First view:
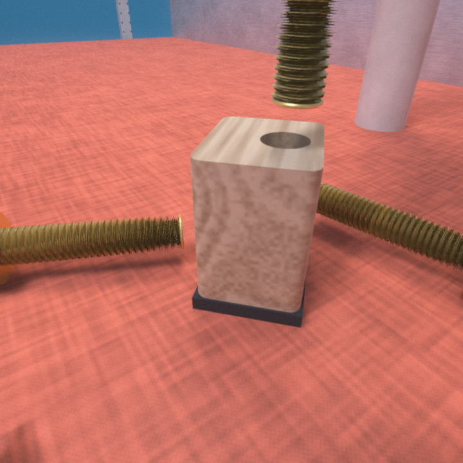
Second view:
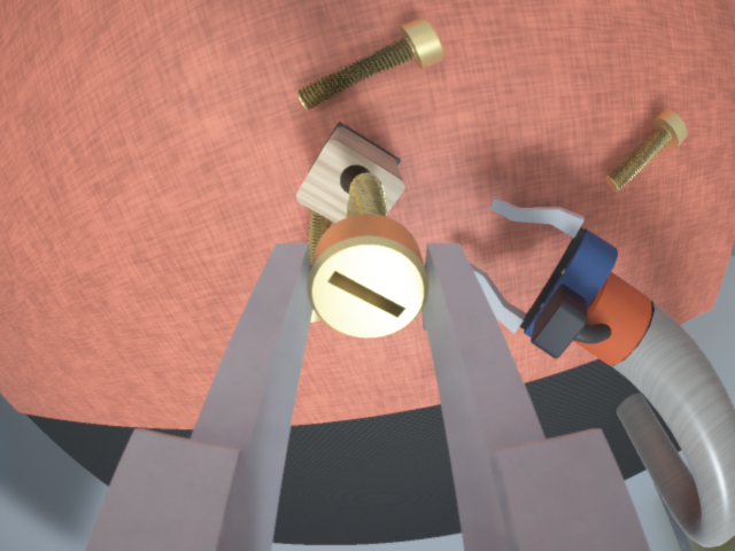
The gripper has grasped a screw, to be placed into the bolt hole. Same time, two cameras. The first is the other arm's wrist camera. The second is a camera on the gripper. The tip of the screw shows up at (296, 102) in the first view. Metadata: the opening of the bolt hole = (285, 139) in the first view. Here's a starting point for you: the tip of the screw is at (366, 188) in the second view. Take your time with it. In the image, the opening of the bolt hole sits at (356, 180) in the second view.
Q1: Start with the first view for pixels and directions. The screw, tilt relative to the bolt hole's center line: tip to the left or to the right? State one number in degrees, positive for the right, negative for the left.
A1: -1
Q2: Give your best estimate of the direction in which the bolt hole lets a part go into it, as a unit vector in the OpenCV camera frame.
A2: [-0.01, 0.83, 0.55]
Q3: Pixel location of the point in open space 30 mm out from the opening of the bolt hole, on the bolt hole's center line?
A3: (292, 60)
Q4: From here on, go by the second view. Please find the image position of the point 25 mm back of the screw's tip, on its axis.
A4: (366, 201)
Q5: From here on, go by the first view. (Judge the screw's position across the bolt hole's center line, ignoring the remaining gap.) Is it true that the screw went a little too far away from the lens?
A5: No
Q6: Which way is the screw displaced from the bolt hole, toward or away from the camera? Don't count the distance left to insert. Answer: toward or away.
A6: toward
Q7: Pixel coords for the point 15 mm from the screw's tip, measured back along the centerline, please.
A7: (302, 58)
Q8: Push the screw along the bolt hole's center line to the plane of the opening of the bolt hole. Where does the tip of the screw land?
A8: (292, 145)
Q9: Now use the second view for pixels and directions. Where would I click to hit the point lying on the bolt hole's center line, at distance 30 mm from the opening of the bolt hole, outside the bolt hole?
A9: (354, 195)
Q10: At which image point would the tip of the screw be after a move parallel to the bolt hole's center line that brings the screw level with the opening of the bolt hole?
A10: (366, 180)
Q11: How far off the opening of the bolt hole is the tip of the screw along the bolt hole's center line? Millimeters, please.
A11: 16.5 mm
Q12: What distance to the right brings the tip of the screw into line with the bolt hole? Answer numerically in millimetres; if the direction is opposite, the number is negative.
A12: -6.8
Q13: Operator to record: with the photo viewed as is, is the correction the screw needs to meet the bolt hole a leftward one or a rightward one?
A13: Leftward
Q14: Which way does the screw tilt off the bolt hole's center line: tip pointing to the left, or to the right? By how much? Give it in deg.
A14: 0°
